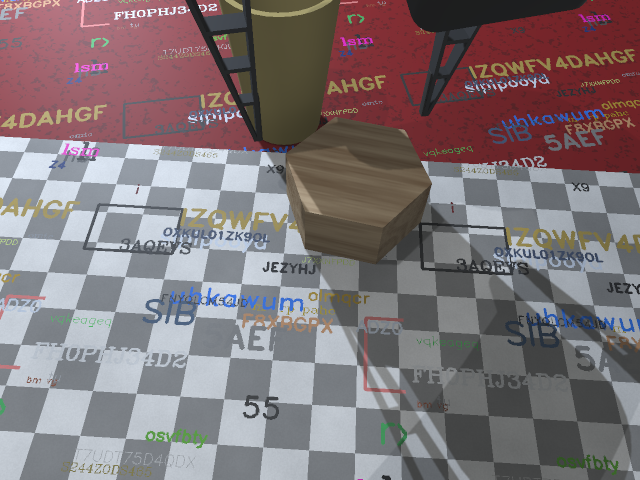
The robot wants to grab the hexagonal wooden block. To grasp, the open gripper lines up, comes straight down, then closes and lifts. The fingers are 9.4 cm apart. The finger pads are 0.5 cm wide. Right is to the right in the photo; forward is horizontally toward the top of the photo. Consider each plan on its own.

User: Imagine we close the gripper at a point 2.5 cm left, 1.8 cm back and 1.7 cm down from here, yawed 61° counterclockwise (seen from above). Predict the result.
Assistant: A finger hits the cup on the way in.

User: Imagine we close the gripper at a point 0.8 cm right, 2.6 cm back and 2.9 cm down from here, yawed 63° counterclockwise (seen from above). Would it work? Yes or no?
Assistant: Yes

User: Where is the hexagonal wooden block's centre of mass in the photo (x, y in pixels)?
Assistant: (355, 189)

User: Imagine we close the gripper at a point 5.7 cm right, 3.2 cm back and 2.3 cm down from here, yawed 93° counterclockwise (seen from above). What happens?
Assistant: The fingers miss it, and close on air.

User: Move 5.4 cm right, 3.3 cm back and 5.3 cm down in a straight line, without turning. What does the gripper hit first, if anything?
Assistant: The hexagonal wooden block

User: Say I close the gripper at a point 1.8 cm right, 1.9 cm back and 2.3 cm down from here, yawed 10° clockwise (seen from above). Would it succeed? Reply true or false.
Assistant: false

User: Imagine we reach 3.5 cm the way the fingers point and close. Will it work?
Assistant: No

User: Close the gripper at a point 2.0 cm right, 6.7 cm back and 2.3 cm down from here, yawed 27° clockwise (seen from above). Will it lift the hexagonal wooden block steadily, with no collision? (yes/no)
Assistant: no

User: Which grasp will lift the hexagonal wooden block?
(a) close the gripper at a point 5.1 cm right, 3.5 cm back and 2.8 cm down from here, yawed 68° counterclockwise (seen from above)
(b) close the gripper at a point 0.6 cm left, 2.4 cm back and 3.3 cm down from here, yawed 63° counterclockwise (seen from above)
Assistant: (b)

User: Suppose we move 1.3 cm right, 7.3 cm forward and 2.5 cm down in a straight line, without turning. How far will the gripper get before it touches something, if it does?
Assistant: About 2.4 cm
